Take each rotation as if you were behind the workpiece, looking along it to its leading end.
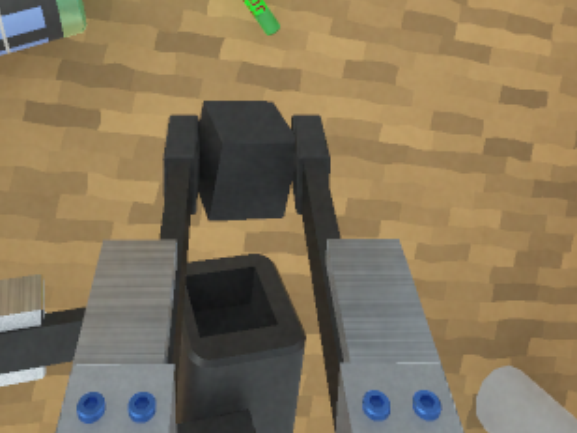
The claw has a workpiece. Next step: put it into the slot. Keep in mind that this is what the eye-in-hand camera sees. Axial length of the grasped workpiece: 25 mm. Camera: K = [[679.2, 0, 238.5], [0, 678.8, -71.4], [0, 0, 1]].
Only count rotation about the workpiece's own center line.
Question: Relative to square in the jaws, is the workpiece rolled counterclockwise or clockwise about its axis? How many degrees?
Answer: 16° counterclockwise

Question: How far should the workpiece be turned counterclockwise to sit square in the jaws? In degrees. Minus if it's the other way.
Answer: -16

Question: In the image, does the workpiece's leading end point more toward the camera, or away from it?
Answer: Away
